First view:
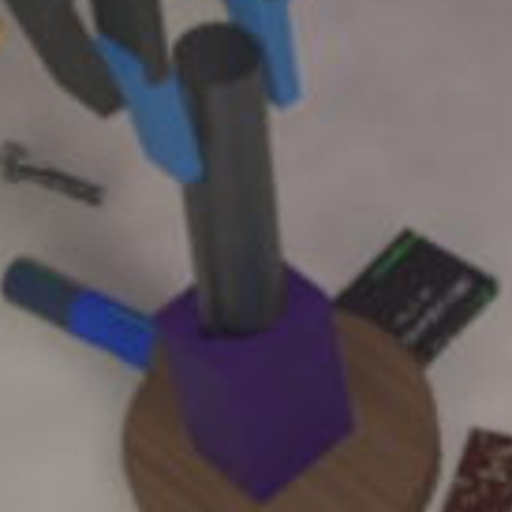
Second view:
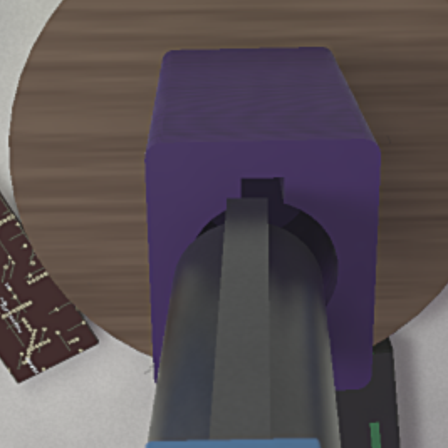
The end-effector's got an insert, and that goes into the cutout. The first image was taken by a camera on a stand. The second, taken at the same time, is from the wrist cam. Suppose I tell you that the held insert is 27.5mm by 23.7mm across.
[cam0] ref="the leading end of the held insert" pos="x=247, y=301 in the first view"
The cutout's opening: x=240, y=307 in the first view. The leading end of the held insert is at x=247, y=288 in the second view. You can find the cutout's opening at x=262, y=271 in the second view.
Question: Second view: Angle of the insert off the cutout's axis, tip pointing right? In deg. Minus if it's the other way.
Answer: +3

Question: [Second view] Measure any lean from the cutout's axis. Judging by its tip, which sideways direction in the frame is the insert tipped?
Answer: Right

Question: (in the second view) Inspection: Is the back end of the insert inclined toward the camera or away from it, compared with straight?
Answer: The back end is inclined 4° away from the camera.

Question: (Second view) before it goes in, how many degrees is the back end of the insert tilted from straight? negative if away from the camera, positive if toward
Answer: -4°

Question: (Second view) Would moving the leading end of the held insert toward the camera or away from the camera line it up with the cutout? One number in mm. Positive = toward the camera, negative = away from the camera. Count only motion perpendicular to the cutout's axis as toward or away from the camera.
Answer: +1.1
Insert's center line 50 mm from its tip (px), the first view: x=232, y=181
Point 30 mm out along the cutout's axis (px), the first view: x=223, y=239
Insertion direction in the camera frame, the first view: [0.04, 0.48, 0.88]
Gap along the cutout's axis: 3.6 mm
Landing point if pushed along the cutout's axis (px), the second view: x=246, y=279
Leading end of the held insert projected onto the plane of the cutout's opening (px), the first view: x=249, y=308

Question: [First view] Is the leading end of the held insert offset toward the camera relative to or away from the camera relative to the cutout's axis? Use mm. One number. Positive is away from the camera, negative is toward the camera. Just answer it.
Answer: -1.4

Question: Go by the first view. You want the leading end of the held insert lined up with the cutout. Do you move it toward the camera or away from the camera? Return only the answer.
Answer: Away
